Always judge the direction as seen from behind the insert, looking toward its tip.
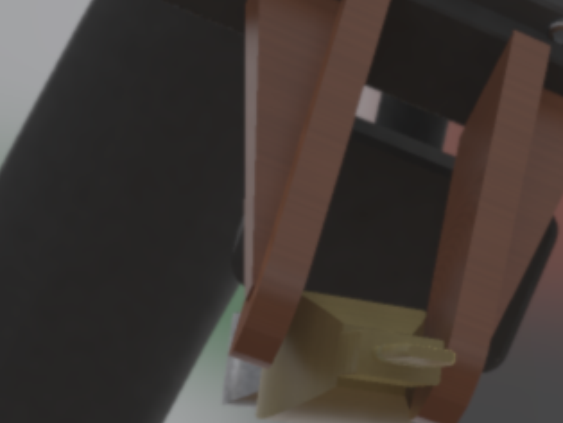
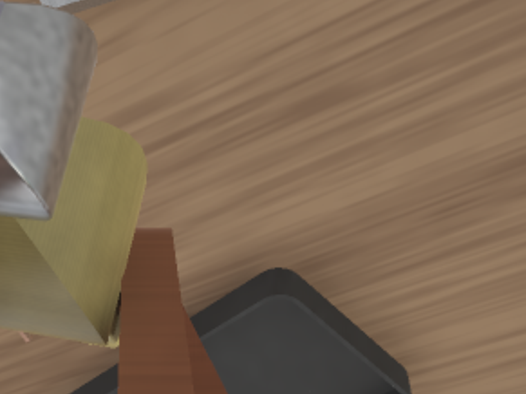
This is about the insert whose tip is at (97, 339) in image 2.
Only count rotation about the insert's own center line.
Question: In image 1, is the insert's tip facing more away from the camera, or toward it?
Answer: Toward

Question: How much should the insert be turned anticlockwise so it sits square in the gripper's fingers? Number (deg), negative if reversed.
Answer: 13
